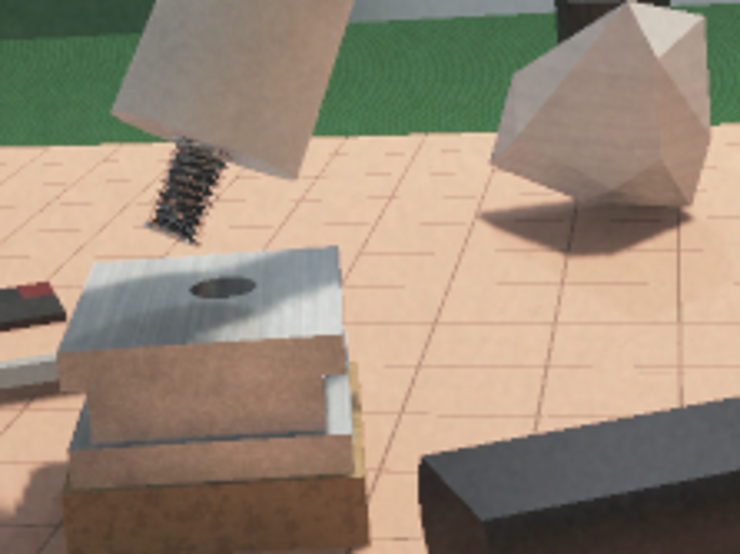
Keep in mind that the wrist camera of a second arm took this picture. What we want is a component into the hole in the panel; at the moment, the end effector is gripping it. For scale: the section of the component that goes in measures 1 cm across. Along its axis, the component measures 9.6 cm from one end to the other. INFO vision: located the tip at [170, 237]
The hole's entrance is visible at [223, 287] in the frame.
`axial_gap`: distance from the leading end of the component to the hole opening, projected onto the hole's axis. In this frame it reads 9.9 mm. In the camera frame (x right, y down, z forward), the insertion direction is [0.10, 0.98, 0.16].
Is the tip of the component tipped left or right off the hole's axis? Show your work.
Tip at [170, 237]
30 mm back along its center line: [235, 58]
If it were straight, that would be at [151, 49]
The difference has a component of 83.1 px right
At about 6.4 px/mm, that's 83.1 / 6.4 = 13.0 mm
Its rear end leans asin(13.0 / 30) = 26° that way, so its tip points left
Final answer: left
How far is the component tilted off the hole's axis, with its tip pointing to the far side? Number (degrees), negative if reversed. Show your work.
If it were straight, the component would be seen about 74° from end-on
It's seen about 91° from end-on
Its rear end leans 91 - 74 = 17° to the far side, so its tip points to the near side
Final answer: -17
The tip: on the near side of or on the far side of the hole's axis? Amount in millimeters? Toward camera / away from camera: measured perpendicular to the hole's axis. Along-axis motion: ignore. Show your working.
Tip at [170, 237], hole at [223, 287]
Gap along the axis ≈ 9.9 mm
Pushed straight in, it lands at [176, 297]
Its miss has a component of 5.3 px to the near side
Scale that way ≈ 1.96 px/mm
Offset = 5.3 / 1.96 = 2.7 mm
Final answer: 2.7 mm to the near side
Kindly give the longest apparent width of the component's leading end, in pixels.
61
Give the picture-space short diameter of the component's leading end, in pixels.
2
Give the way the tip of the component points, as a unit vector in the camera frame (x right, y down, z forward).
[-0.34, 0.93, -0.13]
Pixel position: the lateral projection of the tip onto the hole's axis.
[217, 227]
